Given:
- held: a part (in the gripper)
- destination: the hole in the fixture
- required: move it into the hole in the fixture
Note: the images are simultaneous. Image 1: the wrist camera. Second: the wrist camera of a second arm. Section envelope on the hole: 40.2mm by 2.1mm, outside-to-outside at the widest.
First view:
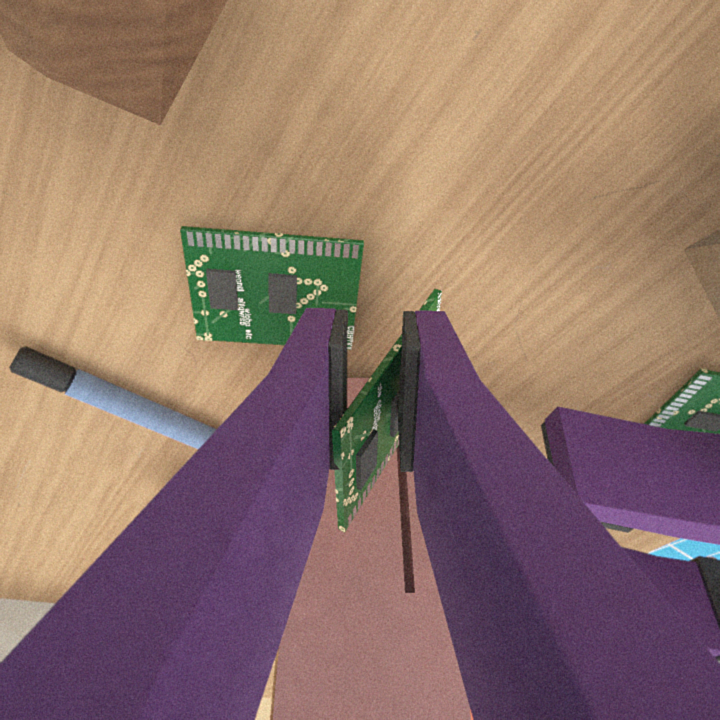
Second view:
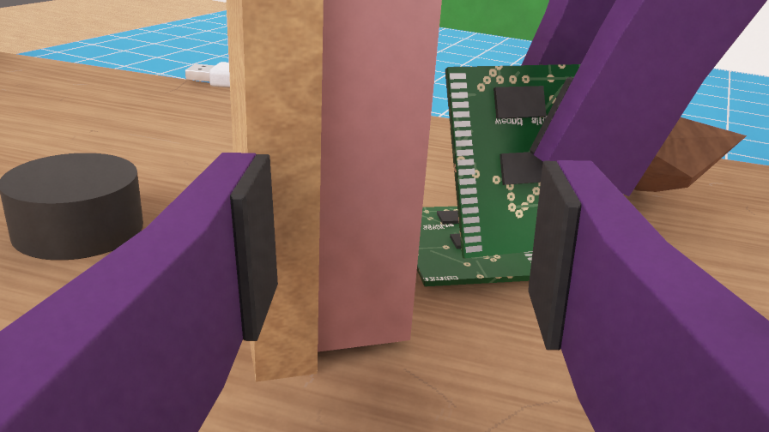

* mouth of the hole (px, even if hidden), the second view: (410, 149)
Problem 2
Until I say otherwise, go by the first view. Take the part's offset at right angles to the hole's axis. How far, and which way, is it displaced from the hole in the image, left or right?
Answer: 5.0 mm left
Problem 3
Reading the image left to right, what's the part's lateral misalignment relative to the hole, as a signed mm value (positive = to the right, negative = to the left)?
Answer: -5.0 mm
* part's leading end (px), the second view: (454, 162)
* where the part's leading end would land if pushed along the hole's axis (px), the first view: (384, 484)
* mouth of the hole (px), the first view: (404, 504)
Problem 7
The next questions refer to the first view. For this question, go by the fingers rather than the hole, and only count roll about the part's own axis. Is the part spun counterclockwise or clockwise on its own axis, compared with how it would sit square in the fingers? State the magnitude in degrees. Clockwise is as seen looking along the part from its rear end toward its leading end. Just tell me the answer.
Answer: clockwise, 27°
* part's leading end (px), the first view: (386, 457)
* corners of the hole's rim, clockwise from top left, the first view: (395, 433), (403, 433), (415, 593), (404, 593)
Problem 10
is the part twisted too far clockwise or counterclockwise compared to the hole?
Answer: clockwise
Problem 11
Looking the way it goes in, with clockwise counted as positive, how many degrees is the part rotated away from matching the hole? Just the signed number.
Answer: +29
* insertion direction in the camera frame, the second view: [-0.96, 0.07, -0.27]
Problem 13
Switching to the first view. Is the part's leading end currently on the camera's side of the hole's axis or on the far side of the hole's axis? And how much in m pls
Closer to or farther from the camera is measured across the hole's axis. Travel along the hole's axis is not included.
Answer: far side, 0.0045 m
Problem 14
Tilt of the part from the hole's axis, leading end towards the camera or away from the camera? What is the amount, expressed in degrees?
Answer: 0°
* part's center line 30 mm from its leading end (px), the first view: (392, 364)
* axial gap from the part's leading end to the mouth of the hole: 0.0113 m
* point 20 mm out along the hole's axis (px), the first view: (411, 454)
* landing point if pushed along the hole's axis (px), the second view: (402, 165)
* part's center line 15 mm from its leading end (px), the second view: (519, 158)
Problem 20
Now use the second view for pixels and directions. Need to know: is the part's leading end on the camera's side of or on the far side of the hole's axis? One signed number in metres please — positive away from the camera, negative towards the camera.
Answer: 0.0060
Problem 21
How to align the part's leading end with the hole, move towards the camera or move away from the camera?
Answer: towards
